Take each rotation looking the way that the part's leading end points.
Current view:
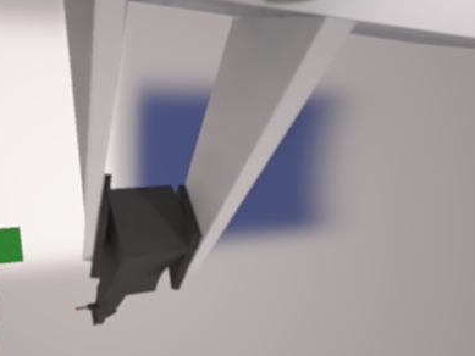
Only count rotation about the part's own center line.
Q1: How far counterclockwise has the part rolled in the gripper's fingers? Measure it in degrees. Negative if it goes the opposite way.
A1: 18
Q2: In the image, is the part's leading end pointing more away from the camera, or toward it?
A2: away
